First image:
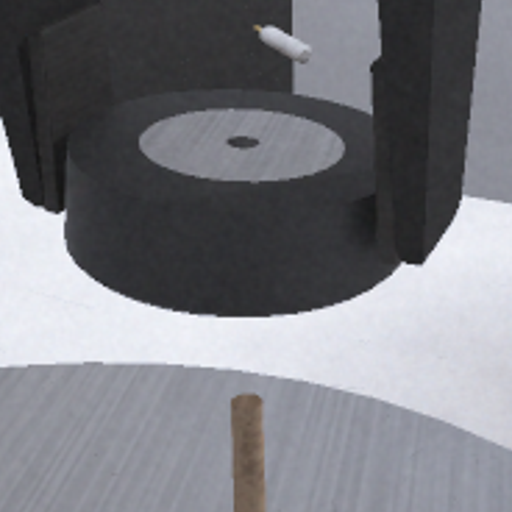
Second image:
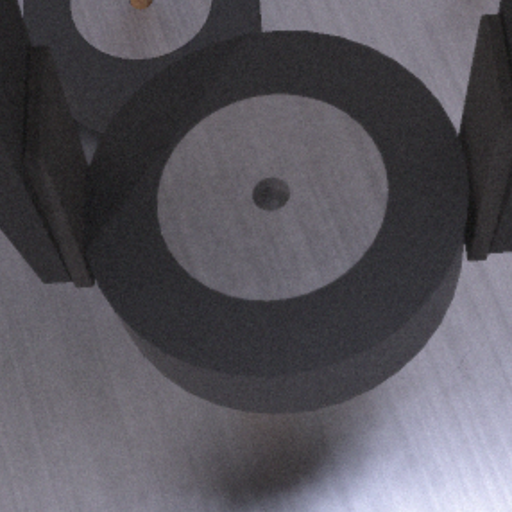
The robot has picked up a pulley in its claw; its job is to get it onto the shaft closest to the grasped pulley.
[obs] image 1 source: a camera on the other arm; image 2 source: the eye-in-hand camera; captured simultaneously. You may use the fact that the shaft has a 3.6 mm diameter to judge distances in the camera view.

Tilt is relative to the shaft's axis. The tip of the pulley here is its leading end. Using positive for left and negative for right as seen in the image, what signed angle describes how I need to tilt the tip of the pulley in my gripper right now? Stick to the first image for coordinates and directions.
-4°

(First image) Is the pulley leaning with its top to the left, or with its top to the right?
Top to the right

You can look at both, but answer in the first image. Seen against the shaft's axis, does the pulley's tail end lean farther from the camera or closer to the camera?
Closer

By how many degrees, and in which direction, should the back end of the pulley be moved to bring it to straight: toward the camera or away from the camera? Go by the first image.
2°, away from the camera

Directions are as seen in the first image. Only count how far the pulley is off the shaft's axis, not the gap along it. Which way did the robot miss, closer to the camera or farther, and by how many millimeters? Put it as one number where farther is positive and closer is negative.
+8.3 mm

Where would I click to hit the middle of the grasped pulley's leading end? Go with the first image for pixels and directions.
(238, 237)

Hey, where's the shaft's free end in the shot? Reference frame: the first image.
(246, 402)

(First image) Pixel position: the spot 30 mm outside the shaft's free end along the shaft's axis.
(238, 145)

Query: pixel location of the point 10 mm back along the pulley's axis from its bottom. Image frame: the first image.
(242, 156)

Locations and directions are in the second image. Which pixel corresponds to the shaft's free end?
(251, 262)

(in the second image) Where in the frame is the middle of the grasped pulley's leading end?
(283, 249)

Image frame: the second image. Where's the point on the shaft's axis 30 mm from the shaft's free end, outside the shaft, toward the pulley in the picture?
(234, 123)

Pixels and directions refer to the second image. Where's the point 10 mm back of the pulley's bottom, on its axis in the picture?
(273, 202)

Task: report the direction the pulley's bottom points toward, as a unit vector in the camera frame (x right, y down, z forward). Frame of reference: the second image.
[0.11, 0.30, 0.95]

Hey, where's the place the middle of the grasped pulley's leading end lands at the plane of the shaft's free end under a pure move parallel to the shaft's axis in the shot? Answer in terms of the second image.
(287, 310)

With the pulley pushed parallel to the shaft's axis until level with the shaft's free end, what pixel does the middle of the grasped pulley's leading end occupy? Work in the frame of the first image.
(242, 365)

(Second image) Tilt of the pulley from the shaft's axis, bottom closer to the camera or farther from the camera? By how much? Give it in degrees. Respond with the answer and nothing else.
0°

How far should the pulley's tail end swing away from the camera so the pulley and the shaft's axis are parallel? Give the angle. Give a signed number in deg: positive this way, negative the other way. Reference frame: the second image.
0
